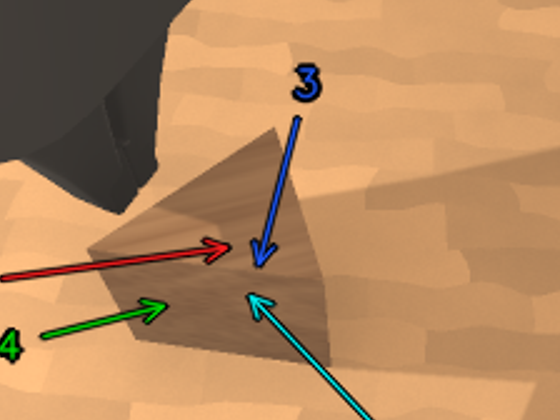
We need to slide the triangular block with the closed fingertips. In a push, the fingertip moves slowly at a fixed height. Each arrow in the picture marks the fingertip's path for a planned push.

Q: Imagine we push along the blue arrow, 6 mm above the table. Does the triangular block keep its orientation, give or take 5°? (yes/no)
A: no
